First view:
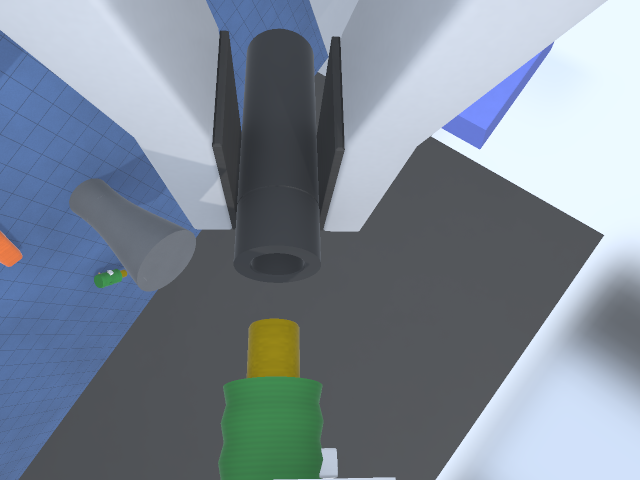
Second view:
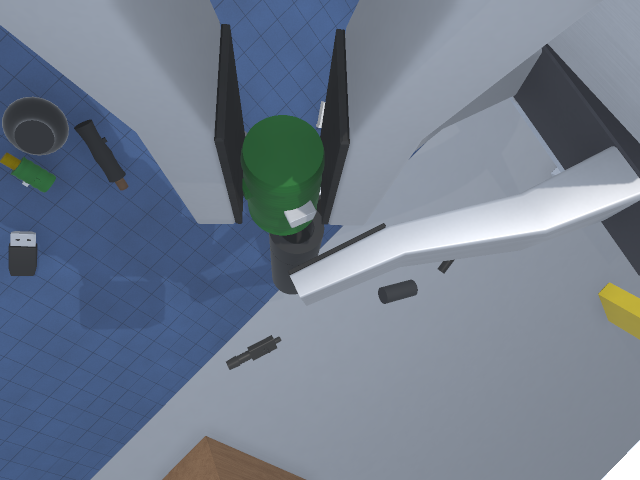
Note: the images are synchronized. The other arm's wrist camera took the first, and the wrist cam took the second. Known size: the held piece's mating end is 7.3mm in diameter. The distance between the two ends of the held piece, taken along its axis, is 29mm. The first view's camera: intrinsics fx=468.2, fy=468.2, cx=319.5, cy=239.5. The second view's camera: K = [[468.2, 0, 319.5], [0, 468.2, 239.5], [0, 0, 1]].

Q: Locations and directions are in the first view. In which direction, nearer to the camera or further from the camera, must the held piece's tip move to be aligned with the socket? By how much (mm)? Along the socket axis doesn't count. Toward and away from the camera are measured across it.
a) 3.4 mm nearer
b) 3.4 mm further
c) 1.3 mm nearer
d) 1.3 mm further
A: a
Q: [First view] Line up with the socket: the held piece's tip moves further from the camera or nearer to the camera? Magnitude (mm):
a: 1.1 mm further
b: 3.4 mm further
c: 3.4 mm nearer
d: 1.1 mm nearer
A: c
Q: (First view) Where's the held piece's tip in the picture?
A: (274, 326)
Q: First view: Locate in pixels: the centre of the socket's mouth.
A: (277, 265)
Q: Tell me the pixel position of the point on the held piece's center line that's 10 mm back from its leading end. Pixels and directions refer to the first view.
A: (273, 398)
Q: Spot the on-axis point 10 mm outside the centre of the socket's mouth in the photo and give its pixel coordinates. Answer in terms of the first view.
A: (276, 332)
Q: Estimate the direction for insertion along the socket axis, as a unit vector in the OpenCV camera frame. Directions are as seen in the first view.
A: [-0.03, -0.88, 0.47]
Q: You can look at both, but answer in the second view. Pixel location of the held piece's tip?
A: (282, 218)
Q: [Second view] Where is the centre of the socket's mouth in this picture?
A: (296, 227)
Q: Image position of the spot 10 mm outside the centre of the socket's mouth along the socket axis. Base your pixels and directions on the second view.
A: (298, 210)
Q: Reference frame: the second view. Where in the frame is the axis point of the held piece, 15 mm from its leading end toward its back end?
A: (282, 188)
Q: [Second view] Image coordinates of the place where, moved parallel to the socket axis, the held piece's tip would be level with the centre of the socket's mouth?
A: (282, 231)
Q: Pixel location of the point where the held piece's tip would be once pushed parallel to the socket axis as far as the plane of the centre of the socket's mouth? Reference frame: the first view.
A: (275, 275)
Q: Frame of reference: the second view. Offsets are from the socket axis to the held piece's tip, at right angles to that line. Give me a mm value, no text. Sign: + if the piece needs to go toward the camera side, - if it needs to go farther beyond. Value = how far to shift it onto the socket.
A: -1.2
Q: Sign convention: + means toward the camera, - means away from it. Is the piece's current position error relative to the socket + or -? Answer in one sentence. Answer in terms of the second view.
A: The error is +.
